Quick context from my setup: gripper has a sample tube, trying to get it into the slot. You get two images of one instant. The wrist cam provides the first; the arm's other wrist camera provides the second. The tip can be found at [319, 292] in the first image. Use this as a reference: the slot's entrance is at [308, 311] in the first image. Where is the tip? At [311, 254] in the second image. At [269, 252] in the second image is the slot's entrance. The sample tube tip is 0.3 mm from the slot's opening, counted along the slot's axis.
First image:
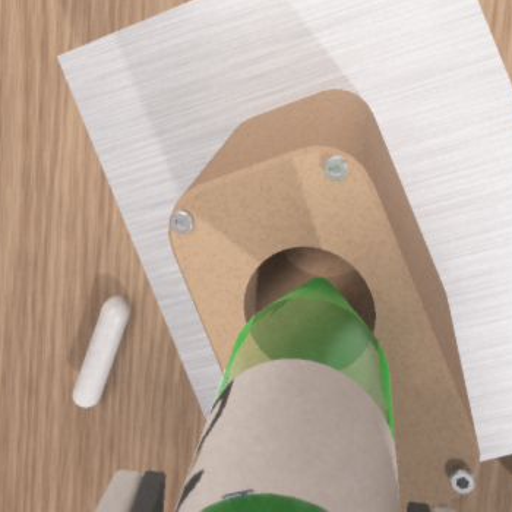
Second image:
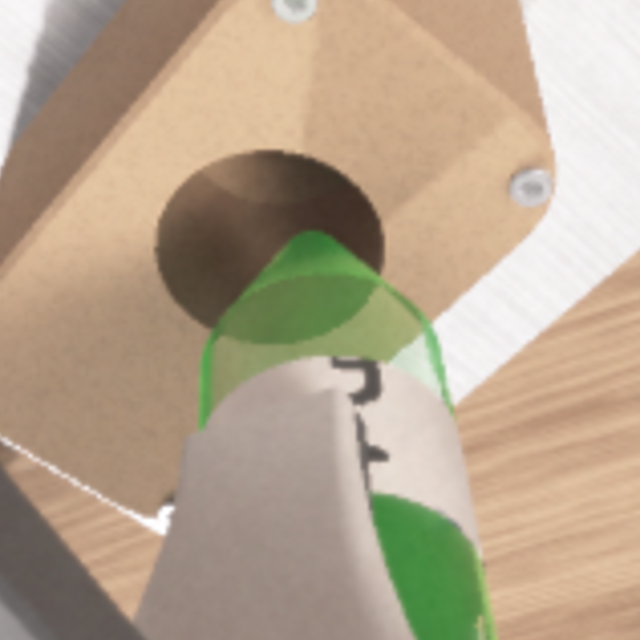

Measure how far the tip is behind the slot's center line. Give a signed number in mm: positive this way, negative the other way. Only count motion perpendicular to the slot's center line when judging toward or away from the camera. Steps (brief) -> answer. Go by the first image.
The first image: tip at [319, 292], slot at [308, 311]
The second image: tip at [311, 254], slot at [269, 252]
Let g be the gap along the axis, d the offset away from the first image's camera, and s the offset to the right in the first image
s ≈ 1.6 mm
In the first image it looks -3.5 mm out along the axis: 0.58 g + 0.81 d - 0.01 s = -3.5
In the second image it looks 4.8 mm across the axis (right is positive): -0.93 d + 0.38 s = 4.8
Solving: g = 0.3 mm, d = -4.5 mm
=> -4.5
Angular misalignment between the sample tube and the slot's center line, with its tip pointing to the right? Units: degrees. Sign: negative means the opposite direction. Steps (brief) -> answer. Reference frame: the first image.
Tip at [319, 292]
30 mm back along its center line: [303, 415]
If it were straight, that would be at [298, 426]
The difference has a component of 3.4 px to the right
At about 7.07 px/mm, that's 3.4 / 7.07 = 0.5 mm
Its tail end leans asin(0.5 / 30) = 1° that way, so its tip points to the left
=> -1
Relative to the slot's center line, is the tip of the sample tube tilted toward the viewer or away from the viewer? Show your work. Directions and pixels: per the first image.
If it were straight, the sample tube would be seen about 34° from end-on
It's seen about 31° from end-on
Its tail end leans 34 - 31 = 3° toward the viewer, so its tip points away from the viewer
=> Away
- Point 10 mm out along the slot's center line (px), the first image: [301, 348]
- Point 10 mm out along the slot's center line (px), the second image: [266, 302]
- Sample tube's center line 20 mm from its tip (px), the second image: [320, 358]
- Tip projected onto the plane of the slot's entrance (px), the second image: [311, 253]
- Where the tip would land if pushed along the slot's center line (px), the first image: [320, 291]
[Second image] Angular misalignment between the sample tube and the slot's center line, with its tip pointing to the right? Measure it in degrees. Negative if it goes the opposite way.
-3
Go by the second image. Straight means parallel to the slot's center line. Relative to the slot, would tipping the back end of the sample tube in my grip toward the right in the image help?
No
